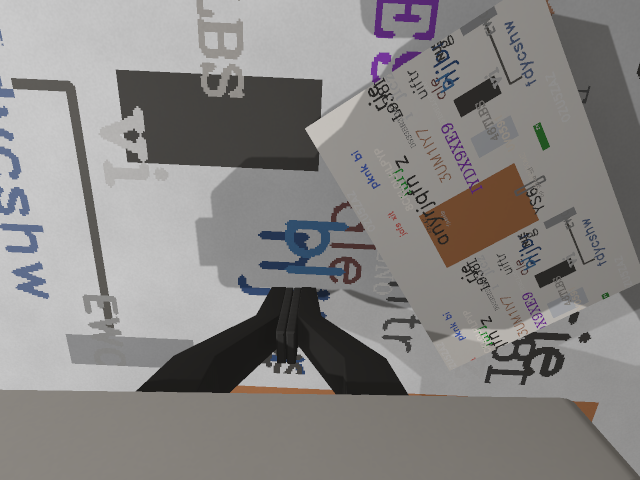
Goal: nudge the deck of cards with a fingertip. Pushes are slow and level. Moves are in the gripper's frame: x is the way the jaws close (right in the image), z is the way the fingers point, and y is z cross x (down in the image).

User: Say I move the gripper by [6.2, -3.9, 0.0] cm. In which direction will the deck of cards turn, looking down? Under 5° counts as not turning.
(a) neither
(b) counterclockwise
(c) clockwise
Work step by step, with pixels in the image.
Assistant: The push goes from [294, 300] to [494, 188].
In the image, it goes mostly right.
The center of mass is at [473, 202].
The push's line passes through the center of mass.
Pushing right, through the center of mass, slides it with almost no turn.
Answer: a

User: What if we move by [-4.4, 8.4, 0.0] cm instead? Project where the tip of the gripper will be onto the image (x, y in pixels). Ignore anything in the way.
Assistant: [193, 479]

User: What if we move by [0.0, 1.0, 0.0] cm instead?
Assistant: [294, 325]
